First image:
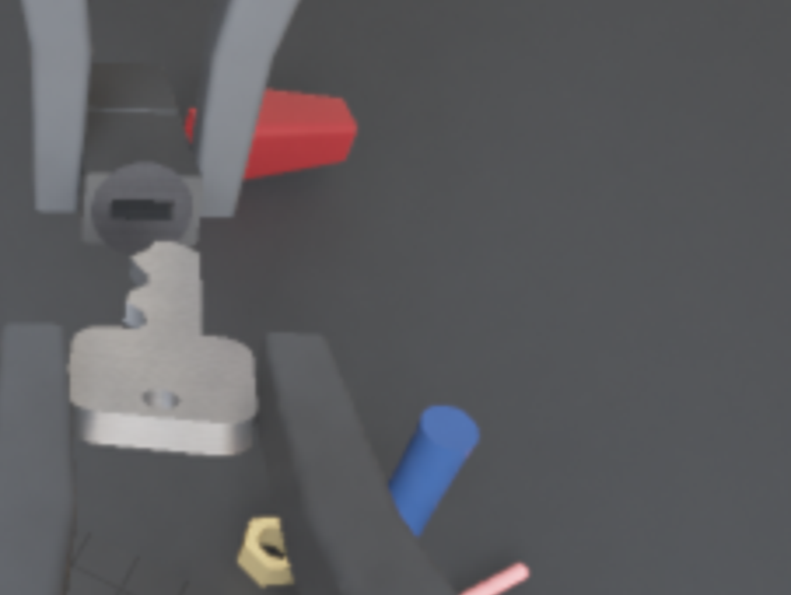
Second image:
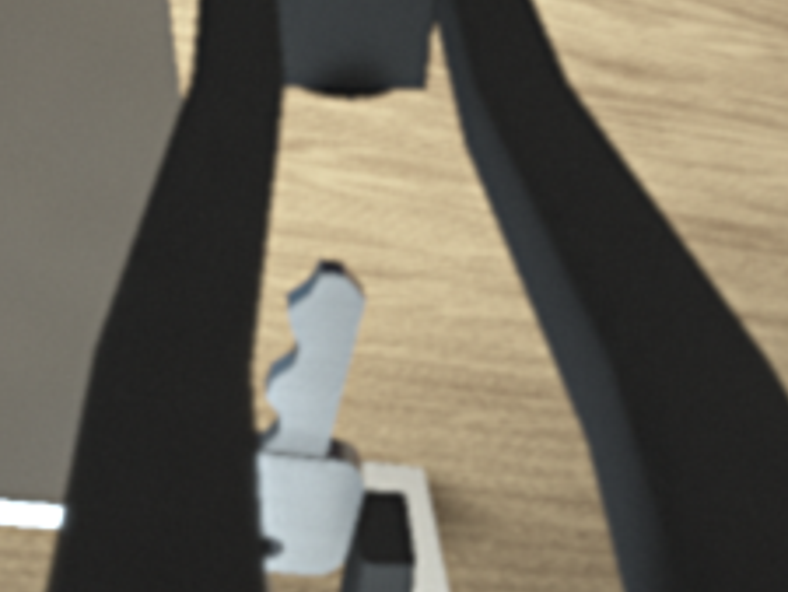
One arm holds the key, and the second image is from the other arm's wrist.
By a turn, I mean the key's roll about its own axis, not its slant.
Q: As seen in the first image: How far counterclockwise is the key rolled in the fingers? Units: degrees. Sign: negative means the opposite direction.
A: 0

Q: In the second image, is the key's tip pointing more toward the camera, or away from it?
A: Toward

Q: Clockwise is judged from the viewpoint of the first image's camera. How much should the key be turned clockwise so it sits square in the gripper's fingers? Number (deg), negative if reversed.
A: 0
